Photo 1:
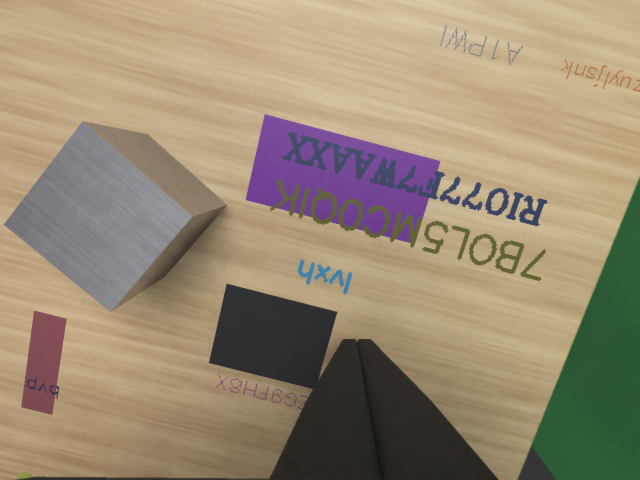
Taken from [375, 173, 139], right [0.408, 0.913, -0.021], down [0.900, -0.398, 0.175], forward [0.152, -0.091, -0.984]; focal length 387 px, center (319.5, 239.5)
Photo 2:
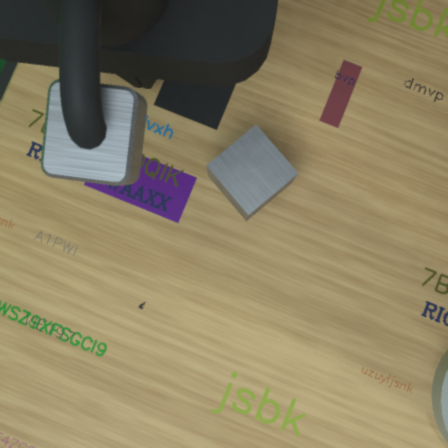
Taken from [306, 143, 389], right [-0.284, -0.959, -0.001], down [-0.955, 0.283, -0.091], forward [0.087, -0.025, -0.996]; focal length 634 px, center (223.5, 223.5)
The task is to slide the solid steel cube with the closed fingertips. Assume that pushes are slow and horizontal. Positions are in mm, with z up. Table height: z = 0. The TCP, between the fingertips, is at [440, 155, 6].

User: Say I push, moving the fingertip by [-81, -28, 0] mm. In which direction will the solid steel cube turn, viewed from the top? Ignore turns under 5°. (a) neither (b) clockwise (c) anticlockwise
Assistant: c
